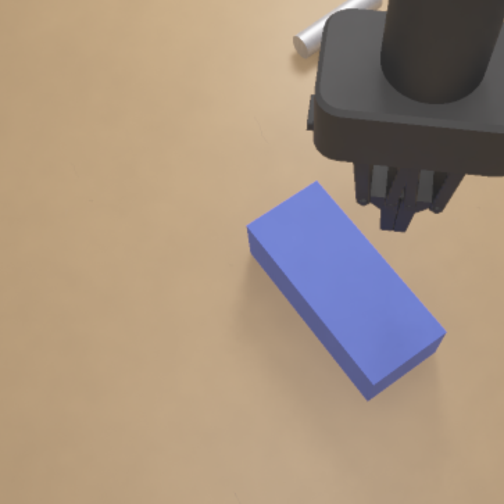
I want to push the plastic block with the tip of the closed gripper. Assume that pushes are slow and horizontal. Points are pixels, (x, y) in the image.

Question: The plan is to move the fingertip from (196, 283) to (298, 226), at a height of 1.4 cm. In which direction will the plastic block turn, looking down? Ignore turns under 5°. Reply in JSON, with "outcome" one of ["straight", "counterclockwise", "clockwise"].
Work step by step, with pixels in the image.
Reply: In the image, it goes mostly right.
The center of mass is at (341, 289).
The push's line passes above the center of mass.
Pushing right, above the center of mass, turns it clockwise.
Answer: {"outcome": "clockwise"}
